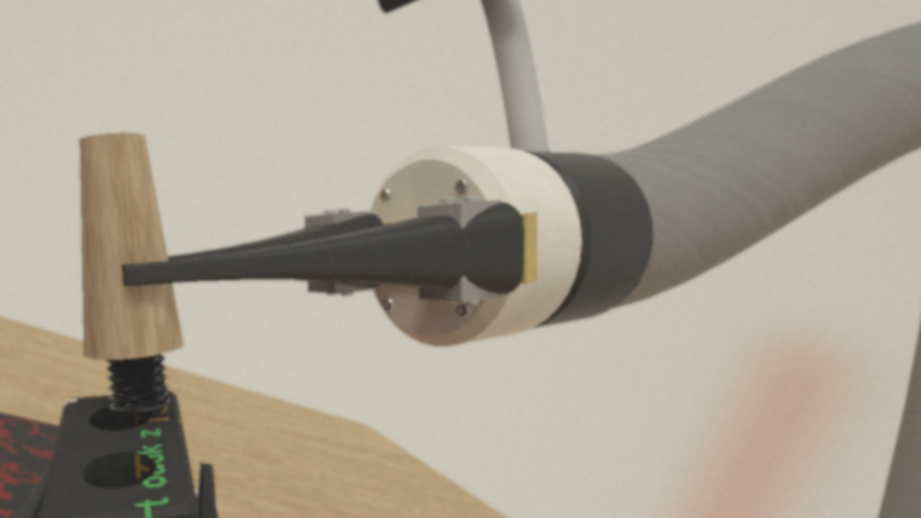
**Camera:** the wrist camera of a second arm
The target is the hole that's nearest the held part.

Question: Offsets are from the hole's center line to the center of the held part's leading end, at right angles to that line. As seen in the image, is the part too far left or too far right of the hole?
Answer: Too far right
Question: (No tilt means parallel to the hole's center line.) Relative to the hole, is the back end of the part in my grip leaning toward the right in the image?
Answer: No
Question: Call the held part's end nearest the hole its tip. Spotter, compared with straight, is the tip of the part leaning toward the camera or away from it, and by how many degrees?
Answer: Toward the camera, 9°
